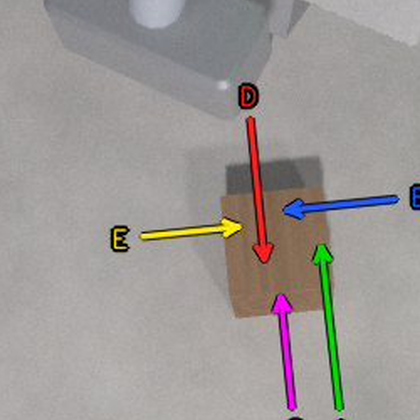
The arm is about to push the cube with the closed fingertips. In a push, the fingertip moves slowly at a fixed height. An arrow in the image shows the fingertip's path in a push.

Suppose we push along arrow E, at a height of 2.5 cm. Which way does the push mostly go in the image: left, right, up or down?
right

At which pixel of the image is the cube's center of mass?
(277, 254)

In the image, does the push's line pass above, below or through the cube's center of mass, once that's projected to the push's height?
Above it

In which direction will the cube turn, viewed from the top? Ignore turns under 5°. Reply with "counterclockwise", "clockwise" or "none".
clockwise
